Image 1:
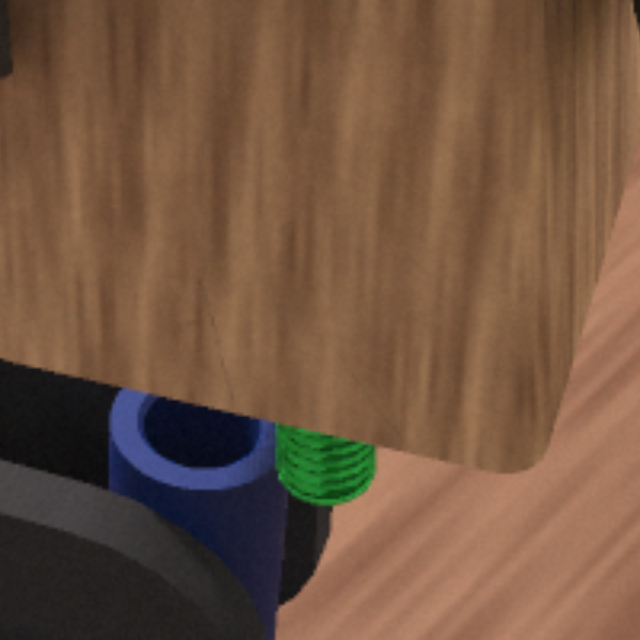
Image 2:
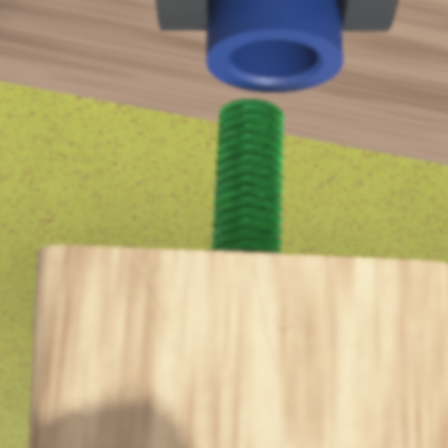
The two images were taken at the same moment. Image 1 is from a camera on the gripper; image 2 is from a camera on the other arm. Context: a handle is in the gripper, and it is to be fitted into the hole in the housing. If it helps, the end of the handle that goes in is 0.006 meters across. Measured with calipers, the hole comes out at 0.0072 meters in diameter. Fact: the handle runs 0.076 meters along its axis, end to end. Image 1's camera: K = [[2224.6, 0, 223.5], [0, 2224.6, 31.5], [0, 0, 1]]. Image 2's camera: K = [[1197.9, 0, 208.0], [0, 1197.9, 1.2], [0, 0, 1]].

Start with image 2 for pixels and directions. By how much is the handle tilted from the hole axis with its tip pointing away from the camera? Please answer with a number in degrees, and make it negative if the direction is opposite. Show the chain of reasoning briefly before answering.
Tip at [251, 113]
20 mm back along its center line: [243, 336]
If it were straight, that would be at [251, 341]
The difference has a component of 4.2 px nearer to the camera
At about 3.36 px/mm, that's 4.2 / 3.36 = 1.2 mm
Its back end leans asin(1.2 / 20) = 3° that way, so its tip points further from the camera
Answer: 3
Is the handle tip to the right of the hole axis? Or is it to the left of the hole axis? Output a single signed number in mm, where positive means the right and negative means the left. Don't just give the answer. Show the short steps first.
Tip at [251, 113], hole at [274, 62]
Gap along the axis ≈ 0.6 mm
Pushed straight in, it lands at [251, 106]
Its miss has a component of 23.3 px to the left
Scale that way ≈ 11.72 px/mm
Offset = 23.3 / 11.72 = 2.0 mm
Answer: -2.0
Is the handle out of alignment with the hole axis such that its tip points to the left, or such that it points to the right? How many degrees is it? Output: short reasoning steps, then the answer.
Tip at [251, 113]
20 mm back along its center line: [243, 336]
If it were straight, that would be at [251, 341]
The difference has a component of 8.5 px to the left
At about 12.62 px/mm, that's 8.5 / 12.62 = 0.7 mm
Its back end leans asin(0.7 / 20) = 2° that way, so its tip points to the right
Answer: 2° right
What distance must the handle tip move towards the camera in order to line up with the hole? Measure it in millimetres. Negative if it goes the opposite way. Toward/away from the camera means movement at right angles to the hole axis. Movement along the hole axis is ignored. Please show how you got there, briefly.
Image 2: tip at [251, 113], hole at [274, 62]
Image 1: tip at [326, 470], hole at [202, 421]
Let g be the gap along the axis, d the offset away from image 2's camera, and s the offset to the right in image 2
s ≈ -2.0 mm
In image 2 it looks 4.4 mm out along the axis: 0.89 g + 0.46 d + 0.01 s = 4.4
In image 1 it looks 7.5 mm across the axis (right is positive): 0.96 d + 0.26 s = 7.5
Solving: g = 0.6 mm, d = 8.4 mm
Answer: 8.4
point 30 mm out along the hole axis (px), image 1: [226, 20]
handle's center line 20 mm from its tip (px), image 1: [328, 215]
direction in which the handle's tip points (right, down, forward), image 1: [0.02, 0.81, 0.59]
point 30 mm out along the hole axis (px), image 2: [279, 444]
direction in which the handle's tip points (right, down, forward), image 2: [0.05, -0.83, 0.56]
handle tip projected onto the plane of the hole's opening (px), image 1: [325, 478]
